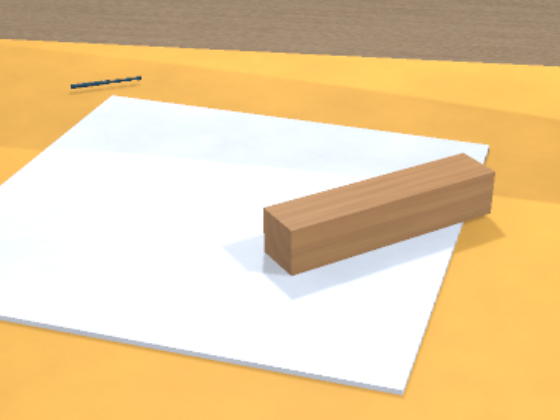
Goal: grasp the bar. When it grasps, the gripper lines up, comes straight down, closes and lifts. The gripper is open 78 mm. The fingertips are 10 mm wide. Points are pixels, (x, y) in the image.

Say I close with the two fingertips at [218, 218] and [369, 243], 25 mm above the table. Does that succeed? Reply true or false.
false
